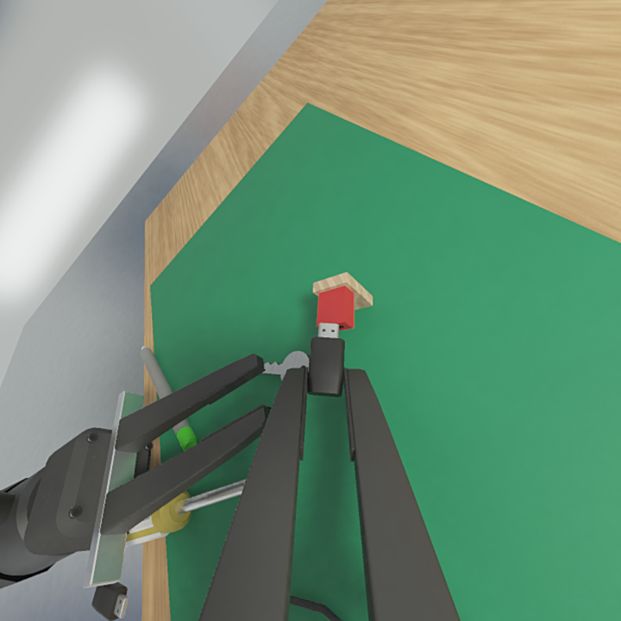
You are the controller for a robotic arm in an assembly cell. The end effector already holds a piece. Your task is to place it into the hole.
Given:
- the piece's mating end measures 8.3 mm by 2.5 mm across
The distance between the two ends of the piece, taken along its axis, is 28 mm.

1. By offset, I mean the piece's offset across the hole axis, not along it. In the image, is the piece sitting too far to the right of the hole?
No
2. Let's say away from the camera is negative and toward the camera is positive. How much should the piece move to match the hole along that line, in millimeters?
-4 mm
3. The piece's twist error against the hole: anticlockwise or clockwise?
The twist error is clockwise.
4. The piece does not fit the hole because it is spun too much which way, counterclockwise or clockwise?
clockwise
